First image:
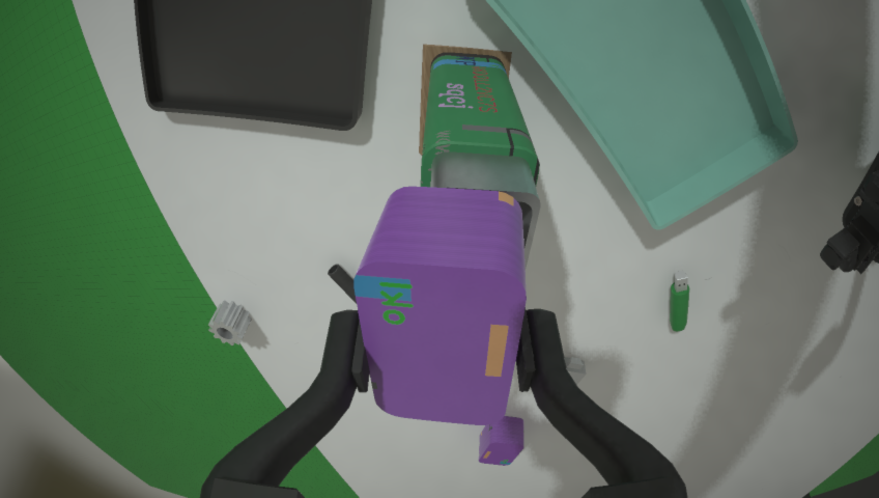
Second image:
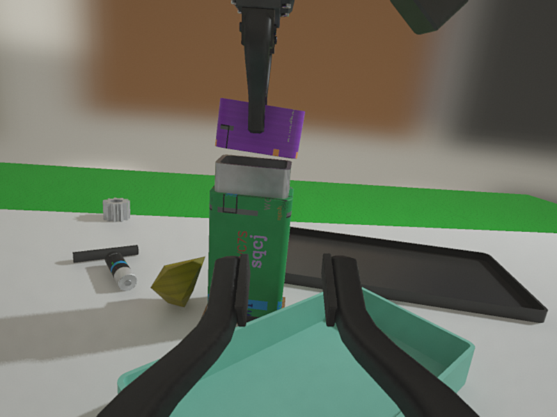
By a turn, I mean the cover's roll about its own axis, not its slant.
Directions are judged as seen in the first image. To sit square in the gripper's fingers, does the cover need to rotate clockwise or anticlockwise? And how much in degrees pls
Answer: 0°
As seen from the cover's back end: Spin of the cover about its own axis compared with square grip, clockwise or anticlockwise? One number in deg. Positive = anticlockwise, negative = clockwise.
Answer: 0
